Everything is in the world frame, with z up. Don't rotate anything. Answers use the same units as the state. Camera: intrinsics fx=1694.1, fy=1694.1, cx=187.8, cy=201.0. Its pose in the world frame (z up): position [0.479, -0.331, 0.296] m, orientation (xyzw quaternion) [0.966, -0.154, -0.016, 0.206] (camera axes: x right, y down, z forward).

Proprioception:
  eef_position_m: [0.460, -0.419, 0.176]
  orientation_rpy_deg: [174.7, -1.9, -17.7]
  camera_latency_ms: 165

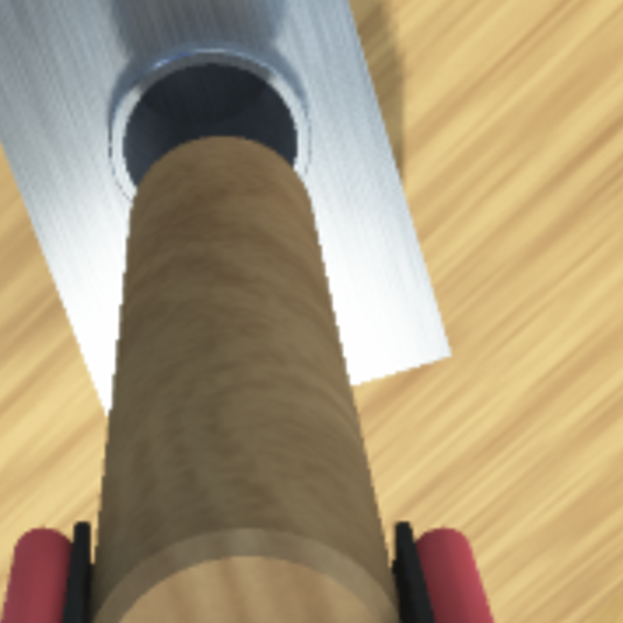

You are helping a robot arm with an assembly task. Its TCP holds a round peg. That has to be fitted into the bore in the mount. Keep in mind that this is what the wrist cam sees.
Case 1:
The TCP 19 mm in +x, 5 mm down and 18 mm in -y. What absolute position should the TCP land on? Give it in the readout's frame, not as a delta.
[0.479, -0.437, 0.171]
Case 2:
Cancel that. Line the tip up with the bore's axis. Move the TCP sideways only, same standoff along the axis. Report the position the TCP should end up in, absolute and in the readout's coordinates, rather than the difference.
[0.460, -0.418, 0.176]
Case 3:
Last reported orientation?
[174.7, -1.9, -17.7]
